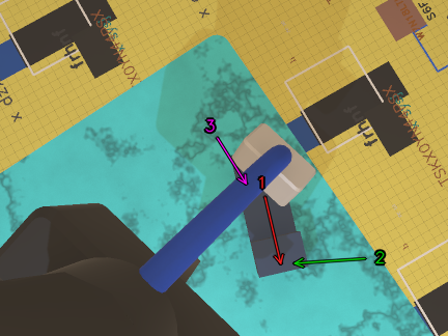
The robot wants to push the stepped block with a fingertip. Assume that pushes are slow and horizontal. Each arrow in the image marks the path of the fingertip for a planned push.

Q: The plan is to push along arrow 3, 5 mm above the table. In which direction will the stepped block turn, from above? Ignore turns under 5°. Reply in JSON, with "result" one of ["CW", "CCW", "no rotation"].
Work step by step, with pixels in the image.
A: The push goes from (217, 137) to (246, 183).
In the image, it goes mostly down.
The center of mass is at (270, 222).
The push's line passes through the center of mass.
Pushing down, through the center of mass, slides it with almost no turn.
Answer: {"result": "no rotation"}
